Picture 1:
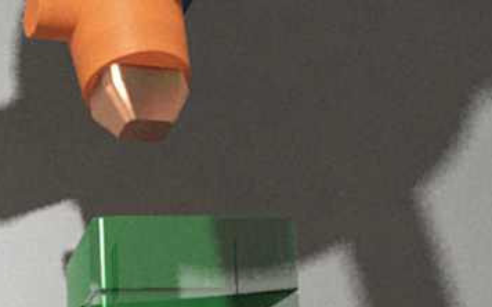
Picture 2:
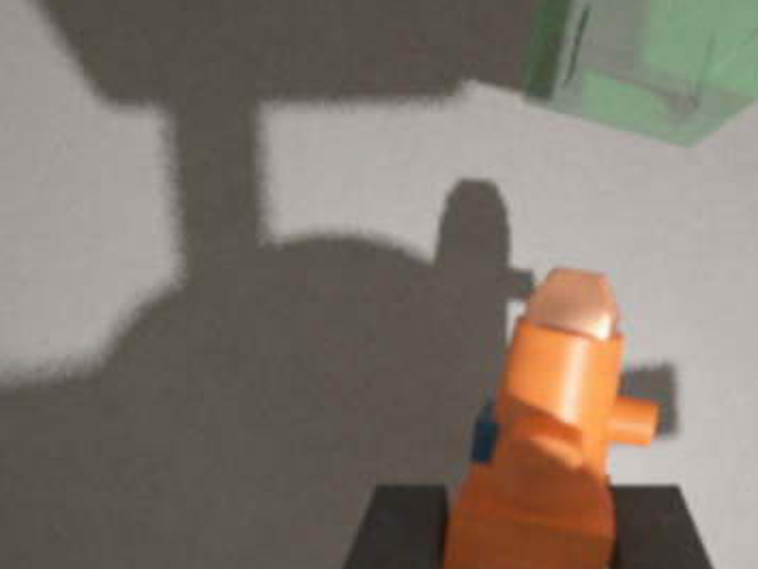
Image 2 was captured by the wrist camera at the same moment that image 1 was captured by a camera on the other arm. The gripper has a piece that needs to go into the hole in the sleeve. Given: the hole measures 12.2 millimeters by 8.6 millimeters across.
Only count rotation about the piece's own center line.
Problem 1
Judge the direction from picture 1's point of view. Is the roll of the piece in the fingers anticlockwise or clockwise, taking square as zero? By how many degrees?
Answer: 6° clockwise
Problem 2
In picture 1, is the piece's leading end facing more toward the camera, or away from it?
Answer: Toward
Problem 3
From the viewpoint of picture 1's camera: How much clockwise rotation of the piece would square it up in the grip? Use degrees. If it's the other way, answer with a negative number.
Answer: -6
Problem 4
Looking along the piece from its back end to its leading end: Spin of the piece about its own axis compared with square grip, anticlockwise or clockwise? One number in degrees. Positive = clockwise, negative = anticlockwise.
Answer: -6
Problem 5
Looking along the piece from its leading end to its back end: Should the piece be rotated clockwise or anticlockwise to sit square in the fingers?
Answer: Anticlockwise
